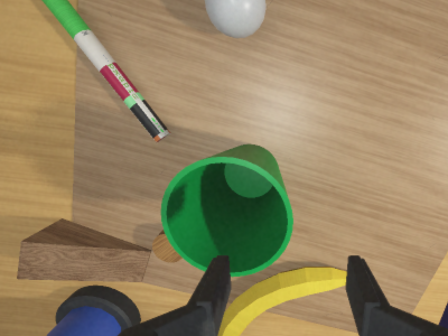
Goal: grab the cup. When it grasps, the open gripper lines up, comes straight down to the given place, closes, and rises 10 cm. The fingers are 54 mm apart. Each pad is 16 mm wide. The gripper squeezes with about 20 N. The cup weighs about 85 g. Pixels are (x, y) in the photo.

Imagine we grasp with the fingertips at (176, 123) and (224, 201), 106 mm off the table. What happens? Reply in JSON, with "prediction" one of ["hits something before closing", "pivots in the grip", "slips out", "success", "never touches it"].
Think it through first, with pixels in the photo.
Way in: clear.
The fingers overlap it by 8 mm from their tips.
Width at the pads: 6 mm
Once gripped, the pads press on it about 5° from head-on.
Weight: about 85 g
Center of mass: (242, 190), 39 mm horizontally from the middle of where it's gripped
The pads can hold that.
Answer: {"prediction": "success"}
